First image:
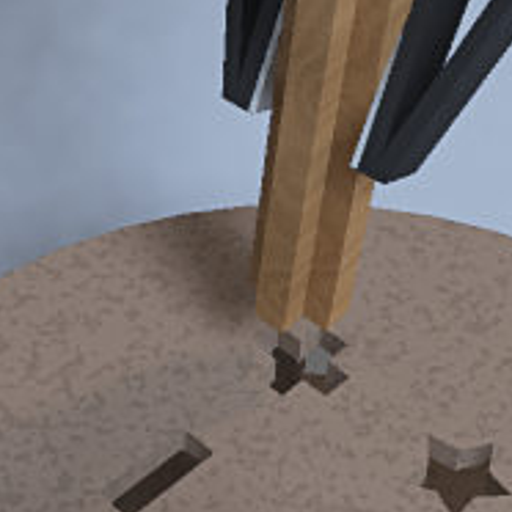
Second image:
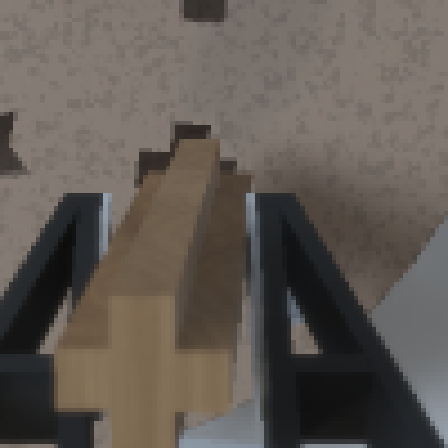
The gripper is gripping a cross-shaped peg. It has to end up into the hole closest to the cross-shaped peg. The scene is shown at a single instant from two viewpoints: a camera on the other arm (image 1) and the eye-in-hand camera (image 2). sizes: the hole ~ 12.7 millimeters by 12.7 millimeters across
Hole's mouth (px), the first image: (302, 360)
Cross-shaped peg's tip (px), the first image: (298, 295)
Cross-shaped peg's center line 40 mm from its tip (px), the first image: (338, 54)
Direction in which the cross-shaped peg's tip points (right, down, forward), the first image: [-0.04, 0.57, 0.82]
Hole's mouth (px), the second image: (186, 173)
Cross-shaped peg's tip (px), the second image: (200, 191)
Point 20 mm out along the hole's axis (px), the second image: (187, 205)
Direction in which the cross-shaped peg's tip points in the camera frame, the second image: [0.07, -0.14, 0.99]
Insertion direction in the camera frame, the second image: [0.00, -0.16, 0.99]
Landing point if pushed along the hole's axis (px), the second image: (199, 174)
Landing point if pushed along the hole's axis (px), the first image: (293, 354)
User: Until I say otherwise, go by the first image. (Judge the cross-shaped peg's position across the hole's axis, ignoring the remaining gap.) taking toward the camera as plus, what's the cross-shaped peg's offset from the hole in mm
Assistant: -0.9 mm
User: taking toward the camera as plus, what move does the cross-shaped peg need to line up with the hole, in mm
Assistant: +0.9 mm
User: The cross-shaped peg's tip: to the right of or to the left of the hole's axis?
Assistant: Left
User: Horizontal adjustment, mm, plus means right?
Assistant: 1.2 mm
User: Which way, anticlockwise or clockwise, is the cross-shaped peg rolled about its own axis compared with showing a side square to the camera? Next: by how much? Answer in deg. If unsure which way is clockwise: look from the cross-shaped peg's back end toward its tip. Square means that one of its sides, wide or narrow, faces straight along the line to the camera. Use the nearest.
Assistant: Clockwise, 30°
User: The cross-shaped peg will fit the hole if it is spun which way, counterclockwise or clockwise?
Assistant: clockwise
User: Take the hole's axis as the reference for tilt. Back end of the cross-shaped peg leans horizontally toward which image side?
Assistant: Right
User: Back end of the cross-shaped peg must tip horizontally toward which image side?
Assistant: Left
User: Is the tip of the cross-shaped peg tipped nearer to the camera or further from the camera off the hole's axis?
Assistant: Further
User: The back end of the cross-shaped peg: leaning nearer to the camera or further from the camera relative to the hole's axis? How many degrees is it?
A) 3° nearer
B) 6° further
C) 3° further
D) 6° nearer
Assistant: A
